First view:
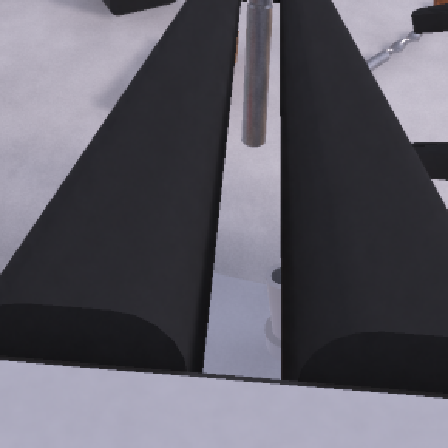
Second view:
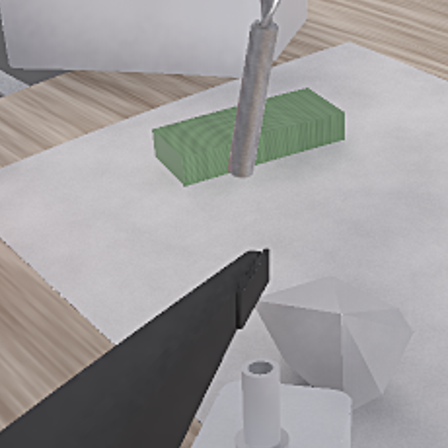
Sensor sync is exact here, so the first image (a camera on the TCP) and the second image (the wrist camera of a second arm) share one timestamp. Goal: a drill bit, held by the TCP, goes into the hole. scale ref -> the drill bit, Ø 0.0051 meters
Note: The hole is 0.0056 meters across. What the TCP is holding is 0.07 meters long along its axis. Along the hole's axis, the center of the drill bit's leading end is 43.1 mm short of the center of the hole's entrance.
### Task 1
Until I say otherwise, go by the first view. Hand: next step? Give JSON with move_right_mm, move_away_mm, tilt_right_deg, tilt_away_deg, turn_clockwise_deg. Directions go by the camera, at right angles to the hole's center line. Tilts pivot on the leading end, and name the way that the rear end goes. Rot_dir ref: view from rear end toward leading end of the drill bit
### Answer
{"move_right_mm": 3.0, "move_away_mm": 3.0, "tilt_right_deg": -9, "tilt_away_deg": -8, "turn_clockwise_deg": 0}
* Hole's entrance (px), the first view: [283, 275]
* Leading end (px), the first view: [253, 142]
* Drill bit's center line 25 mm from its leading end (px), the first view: [258, 32]
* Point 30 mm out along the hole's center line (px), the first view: [271, 179]
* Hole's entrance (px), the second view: [260, 367]
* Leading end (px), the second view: [240, 173]
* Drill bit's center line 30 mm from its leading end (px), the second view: [264, 30]
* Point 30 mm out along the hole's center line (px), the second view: [258, 238]
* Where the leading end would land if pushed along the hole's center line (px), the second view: [244, 362]
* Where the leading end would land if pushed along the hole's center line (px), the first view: [271, 286]
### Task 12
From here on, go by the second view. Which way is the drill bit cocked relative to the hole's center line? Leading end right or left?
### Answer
Left
